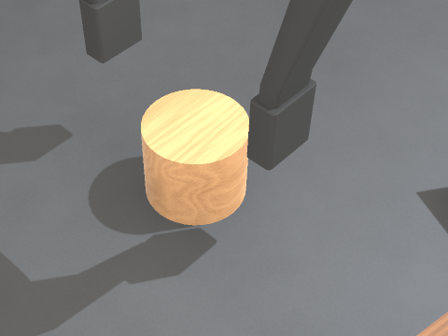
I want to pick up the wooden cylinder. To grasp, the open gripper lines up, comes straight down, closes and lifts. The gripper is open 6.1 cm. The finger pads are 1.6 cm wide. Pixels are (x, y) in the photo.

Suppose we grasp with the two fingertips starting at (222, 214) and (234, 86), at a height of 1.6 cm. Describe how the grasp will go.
It's held firmly, and lifts cleanly.
